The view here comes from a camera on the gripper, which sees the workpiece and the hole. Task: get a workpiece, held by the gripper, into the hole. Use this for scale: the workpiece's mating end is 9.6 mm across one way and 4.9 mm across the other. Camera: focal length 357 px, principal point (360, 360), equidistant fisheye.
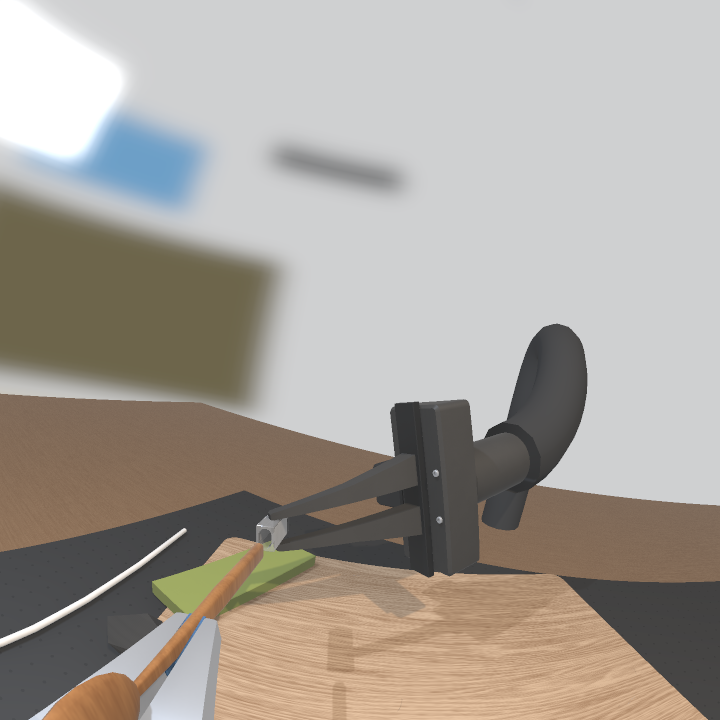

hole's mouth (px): (264, 538)
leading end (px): (260, 548)
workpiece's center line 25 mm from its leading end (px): (246, 565)
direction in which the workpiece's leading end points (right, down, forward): [0.00, 0.18, 0.98]
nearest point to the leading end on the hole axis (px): (260, 544)
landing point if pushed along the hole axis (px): (265, 543)

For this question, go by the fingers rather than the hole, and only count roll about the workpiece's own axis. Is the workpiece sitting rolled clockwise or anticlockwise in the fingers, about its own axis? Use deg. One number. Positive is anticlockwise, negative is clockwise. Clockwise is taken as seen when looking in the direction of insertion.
-1.6

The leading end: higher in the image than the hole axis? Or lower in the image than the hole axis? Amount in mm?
2.7 mm lower

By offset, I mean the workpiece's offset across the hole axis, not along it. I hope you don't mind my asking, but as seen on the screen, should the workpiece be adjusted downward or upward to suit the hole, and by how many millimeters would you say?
Upward, 2.7 mm
